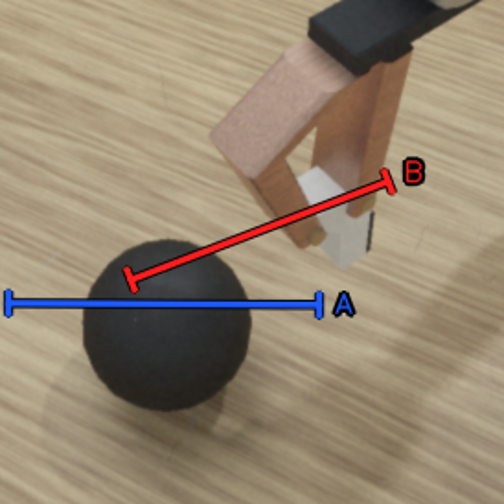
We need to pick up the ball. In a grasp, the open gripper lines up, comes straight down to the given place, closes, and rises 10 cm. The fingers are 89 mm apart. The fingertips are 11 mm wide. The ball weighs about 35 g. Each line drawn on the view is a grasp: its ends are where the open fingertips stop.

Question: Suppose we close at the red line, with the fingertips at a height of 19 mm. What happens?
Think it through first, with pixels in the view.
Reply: Open fingertips: [130, 279] and [388, 181]
Way in: a finger hits the ball at [126, 254].
Answer: A finger hits the ball on the way in.
